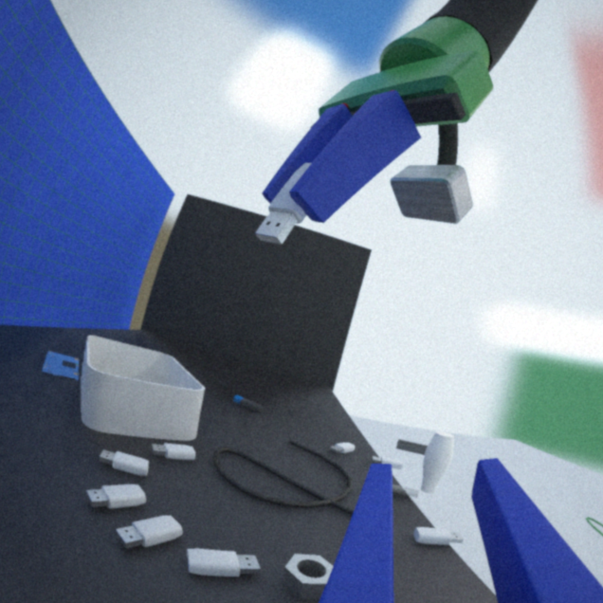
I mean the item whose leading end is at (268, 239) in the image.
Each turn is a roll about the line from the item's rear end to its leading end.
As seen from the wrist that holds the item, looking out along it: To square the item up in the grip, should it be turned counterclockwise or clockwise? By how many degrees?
17° clockwise
